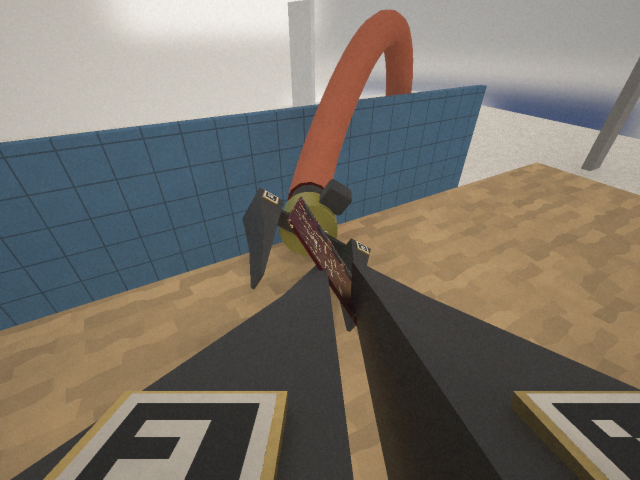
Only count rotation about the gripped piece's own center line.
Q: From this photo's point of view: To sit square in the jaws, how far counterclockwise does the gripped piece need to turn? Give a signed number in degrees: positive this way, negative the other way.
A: -32

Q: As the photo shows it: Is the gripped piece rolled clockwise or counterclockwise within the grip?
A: Counterclockwise

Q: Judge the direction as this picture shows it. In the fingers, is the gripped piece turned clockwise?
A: No

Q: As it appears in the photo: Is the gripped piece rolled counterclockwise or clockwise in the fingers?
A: Counterclockwise
